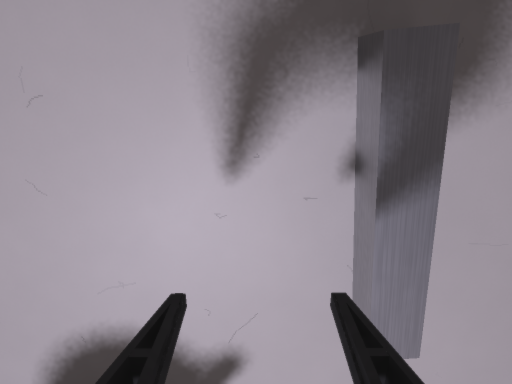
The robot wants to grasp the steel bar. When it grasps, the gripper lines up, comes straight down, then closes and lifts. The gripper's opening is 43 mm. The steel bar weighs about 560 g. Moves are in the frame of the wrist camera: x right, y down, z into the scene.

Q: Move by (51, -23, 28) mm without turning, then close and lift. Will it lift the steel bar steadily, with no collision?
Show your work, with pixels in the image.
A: Open fingertips: (333, 215) and (445, 214)
Their height above the table: 16 mm
Way in: clear.
The fingers overlap it by 10 mm from their tips.
Width at the pads: 21 mm
Once gripped, the pads press on it about 5° from head-on.
Weight: about 560 g
Center of mass: (391, 210), 1 mm horizontally from the middle of where it's gripped
The pads can hold that.
Answer: Yes
